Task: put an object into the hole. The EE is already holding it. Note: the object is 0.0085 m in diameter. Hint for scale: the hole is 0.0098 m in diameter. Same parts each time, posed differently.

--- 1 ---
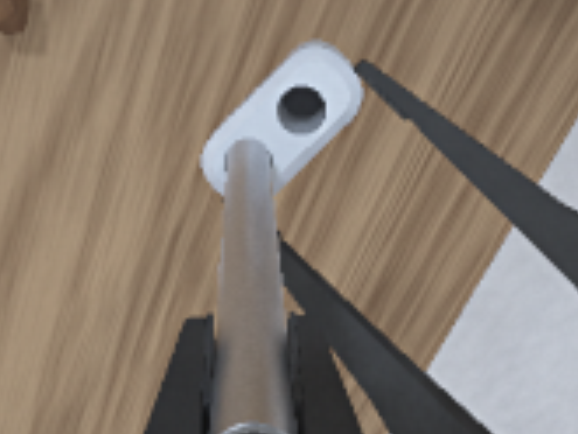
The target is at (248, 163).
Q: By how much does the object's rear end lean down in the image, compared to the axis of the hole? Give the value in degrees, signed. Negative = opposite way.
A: 6

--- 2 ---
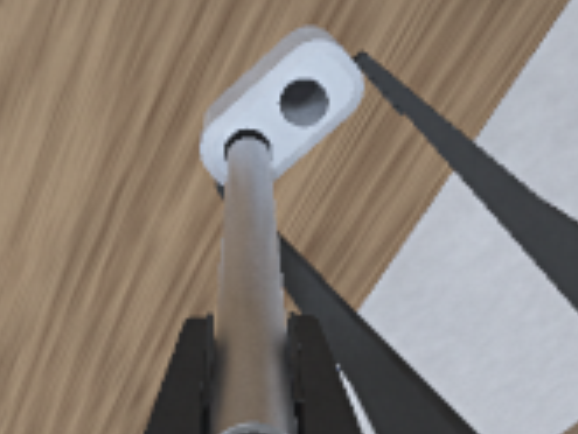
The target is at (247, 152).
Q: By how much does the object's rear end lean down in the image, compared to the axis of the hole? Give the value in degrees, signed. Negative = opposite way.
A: 2

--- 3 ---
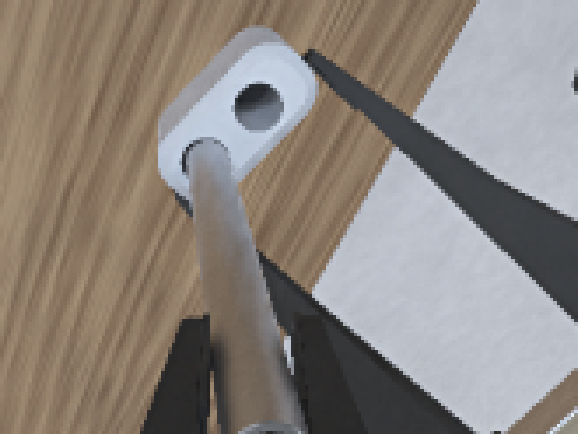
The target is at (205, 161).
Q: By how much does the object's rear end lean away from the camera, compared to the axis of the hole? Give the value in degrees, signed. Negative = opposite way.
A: 0

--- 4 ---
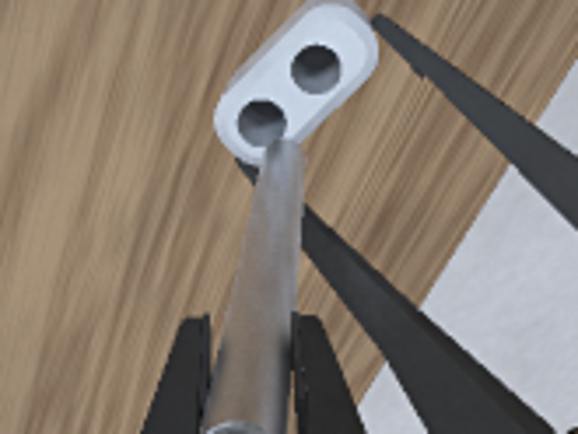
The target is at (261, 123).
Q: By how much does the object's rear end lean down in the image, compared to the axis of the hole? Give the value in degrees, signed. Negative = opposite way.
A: 0

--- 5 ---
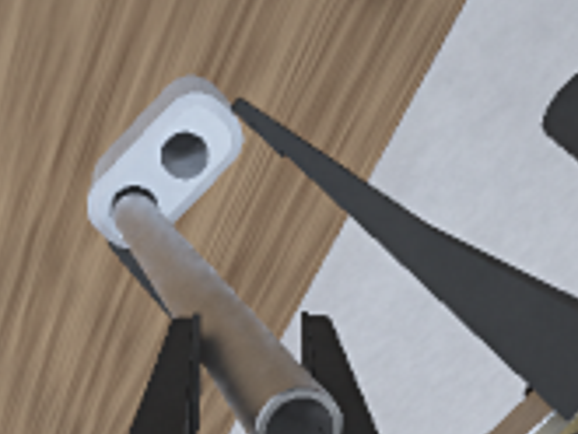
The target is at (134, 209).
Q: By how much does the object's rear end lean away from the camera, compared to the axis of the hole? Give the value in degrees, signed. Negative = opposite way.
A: -5

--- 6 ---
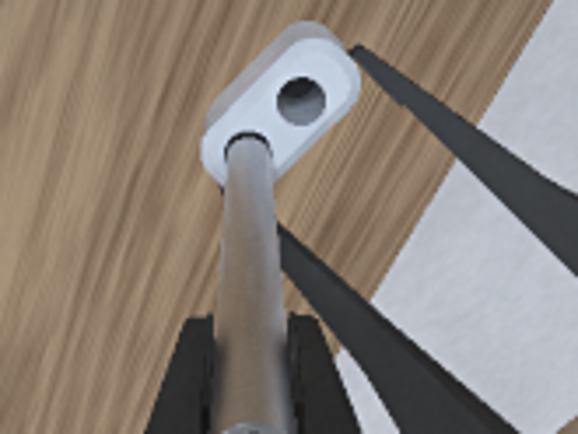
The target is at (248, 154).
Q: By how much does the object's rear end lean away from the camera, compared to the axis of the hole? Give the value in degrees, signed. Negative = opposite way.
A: 0

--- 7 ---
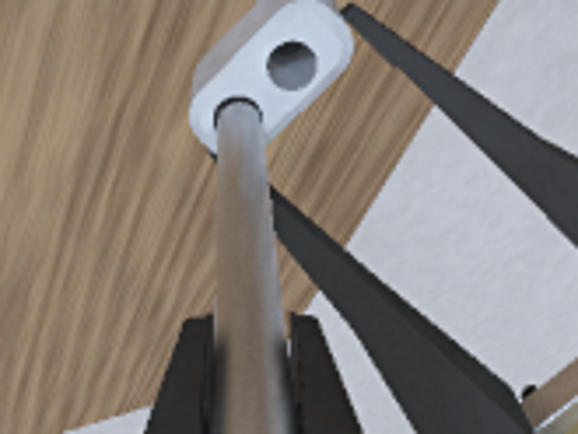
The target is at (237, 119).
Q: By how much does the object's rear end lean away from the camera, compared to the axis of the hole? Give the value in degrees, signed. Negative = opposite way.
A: 0

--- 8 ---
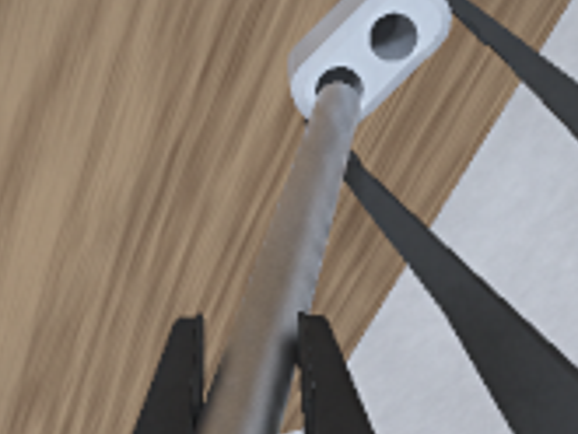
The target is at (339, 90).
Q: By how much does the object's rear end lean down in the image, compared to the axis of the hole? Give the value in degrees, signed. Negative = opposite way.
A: 8
